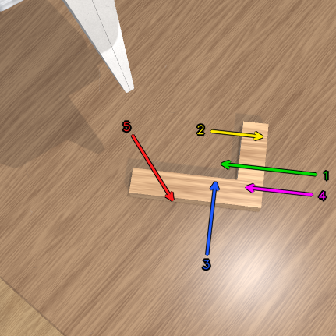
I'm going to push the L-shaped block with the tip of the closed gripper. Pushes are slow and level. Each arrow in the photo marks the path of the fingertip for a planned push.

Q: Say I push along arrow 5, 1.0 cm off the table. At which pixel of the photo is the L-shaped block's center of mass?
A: (214, 178)

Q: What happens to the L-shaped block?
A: It slides, and turns counterclockwise by about 20° (seen from above).
